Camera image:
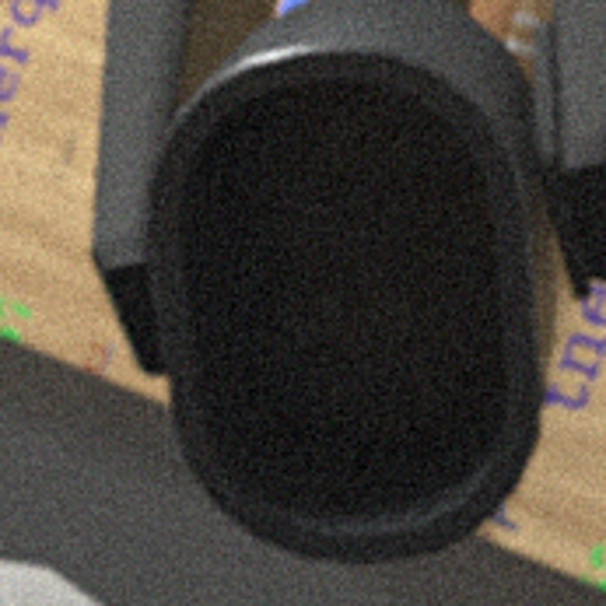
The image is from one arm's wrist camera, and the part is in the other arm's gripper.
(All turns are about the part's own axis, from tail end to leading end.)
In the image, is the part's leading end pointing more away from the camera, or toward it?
Toward

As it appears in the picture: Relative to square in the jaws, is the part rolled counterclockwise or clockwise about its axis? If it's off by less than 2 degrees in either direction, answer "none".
Clockwise
